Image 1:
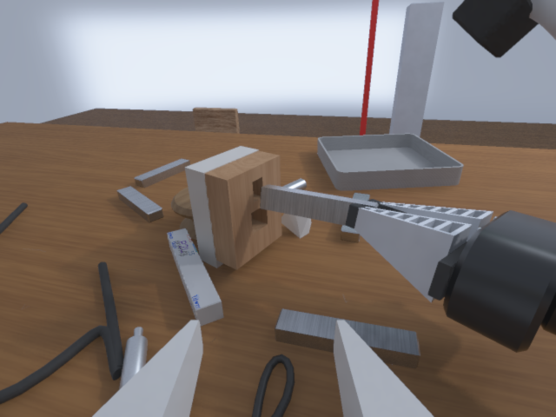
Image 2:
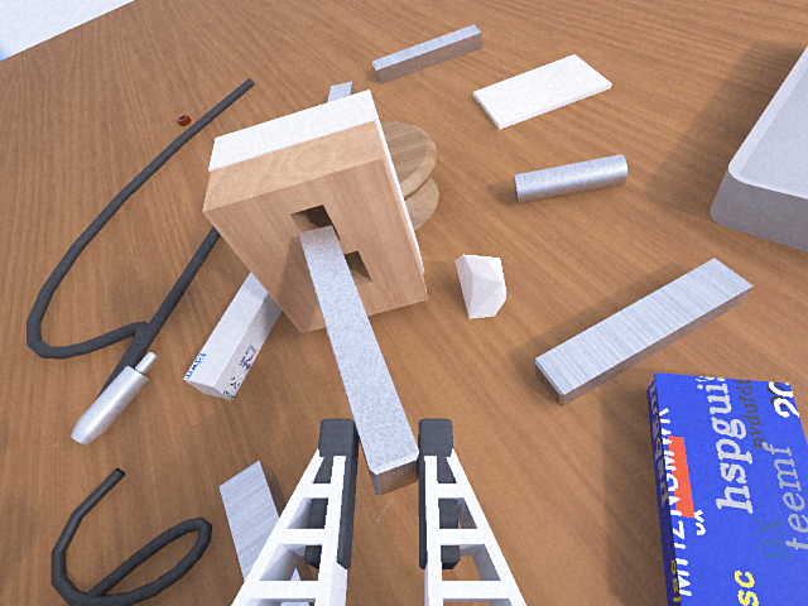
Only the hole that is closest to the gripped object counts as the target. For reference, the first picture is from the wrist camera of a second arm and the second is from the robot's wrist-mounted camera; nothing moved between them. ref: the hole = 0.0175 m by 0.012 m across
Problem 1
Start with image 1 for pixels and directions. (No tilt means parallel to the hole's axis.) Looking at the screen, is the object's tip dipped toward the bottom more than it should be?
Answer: Yes
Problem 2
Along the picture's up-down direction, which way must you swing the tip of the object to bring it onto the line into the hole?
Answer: Upward
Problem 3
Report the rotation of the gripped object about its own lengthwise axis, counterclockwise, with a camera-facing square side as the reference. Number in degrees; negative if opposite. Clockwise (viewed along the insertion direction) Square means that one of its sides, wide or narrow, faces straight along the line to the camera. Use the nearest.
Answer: +15.7
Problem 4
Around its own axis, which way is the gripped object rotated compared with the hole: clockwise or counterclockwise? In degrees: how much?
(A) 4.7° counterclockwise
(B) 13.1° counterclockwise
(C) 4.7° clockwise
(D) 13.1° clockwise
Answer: D
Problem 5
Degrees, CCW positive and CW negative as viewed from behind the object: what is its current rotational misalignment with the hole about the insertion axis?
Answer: -13.1°
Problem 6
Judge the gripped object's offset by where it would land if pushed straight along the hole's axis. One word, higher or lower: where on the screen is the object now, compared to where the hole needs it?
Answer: lower
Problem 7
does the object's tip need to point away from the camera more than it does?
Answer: yes
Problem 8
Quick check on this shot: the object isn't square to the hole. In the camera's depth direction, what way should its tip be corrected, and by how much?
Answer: Away from the camera, 9.8°
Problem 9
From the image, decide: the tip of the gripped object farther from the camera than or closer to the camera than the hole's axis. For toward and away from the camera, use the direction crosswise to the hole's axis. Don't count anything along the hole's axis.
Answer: farther
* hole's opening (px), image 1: [258, 189]
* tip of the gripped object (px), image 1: [263, 196]
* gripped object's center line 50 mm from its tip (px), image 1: [325, 207]
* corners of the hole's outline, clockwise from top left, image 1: [252, 181], [262, 176], [263, 196], [253, 202]
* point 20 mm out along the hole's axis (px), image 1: [278, 195]
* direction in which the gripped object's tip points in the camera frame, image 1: [-0.91, -0.18, 0.38]
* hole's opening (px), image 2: [316, 227]
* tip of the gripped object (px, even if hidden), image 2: [319, 245]
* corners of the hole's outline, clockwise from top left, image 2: [289, 214], [323, 204], [341, 239], [310, 248]
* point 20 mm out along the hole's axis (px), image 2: [317, 268]
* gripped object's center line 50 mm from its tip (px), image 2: [356, 357]
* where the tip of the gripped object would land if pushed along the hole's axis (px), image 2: [318, 235]
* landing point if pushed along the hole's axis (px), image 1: [257, 194]
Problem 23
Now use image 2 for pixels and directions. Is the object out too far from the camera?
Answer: Yes
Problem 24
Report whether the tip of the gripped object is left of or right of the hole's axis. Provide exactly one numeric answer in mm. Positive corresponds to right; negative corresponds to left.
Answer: +0.6
